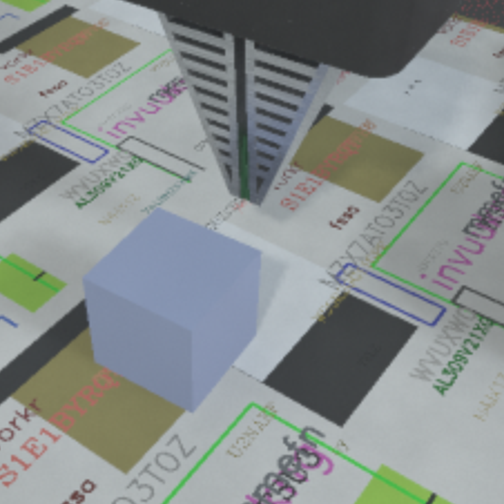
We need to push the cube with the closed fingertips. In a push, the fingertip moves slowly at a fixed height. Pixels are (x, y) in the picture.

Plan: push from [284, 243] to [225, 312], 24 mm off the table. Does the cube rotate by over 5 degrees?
Yes
